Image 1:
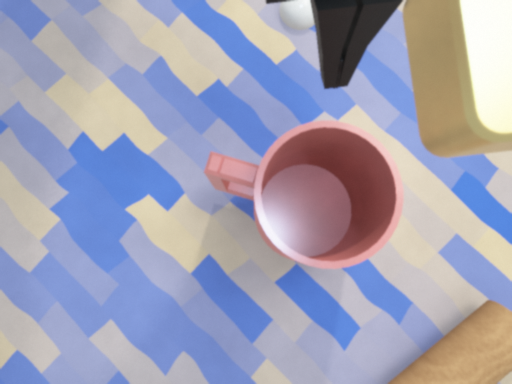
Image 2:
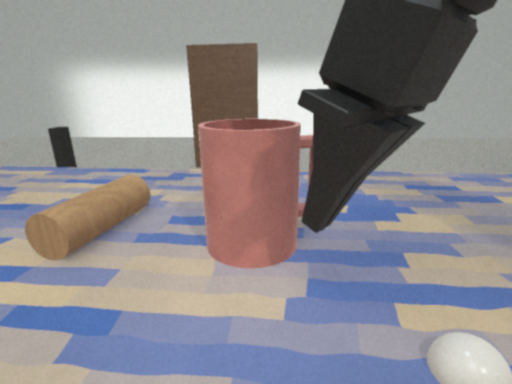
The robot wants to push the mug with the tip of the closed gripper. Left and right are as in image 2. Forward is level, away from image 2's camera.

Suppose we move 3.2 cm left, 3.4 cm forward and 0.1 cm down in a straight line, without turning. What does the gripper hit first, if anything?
The mug
